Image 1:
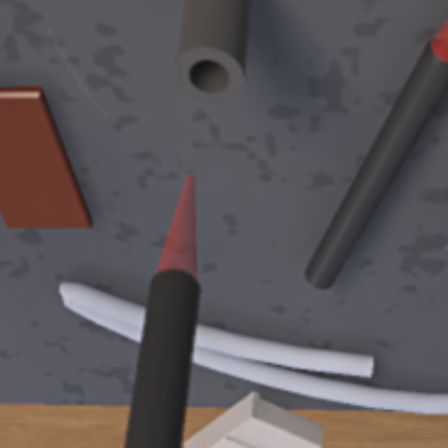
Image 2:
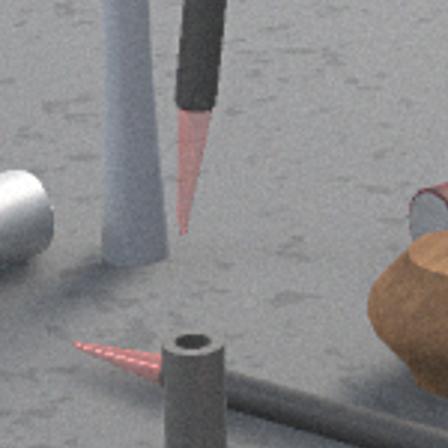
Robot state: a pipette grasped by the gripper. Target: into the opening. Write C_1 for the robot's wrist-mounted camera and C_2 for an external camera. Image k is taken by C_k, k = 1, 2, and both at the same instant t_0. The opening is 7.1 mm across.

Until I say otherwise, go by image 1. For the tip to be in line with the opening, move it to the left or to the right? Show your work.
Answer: Tip at [191, 177], opening at [209, 76]
Gap along the axis ≈ 22.1 mm
Pushed straight in, it lands at [203, 81]
Its miss has a component of 5.3 px to the left
Scale that way ≈ 5.86 px/mm
Offset = 5.3 / 5.86 = 0.9 mm
Answer: Right
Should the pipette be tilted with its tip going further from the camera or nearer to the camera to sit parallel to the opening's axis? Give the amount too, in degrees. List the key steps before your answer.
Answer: If it were straight, the pipette would be seen about 47° from end-on
It's seen about 39° from end-on
Its back end leans 47 - 39 = 8° nearer to the camera, so its tip points further from the camera
Answer: Nearer, 8°
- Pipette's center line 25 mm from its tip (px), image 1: [176, 284]
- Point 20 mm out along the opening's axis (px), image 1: [198, 163]
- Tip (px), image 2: [182, 234]
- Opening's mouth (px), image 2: [192, 341]
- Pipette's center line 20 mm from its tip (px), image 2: [192, 132]
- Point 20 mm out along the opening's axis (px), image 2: [190, 245]
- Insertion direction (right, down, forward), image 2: [0.09, 0.90, 0.43]
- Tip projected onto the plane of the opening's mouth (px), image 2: [185, 340]
